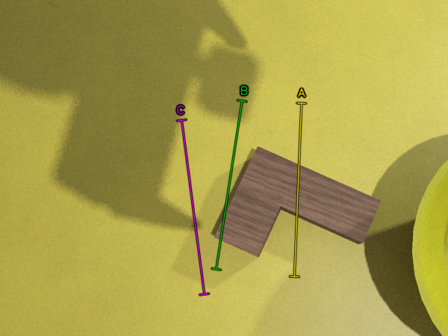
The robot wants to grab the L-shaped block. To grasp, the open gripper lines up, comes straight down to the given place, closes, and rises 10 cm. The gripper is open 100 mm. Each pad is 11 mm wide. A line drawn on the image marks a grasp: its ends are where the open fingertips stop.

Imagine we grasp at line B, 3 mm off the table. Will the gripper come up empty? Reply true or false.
true
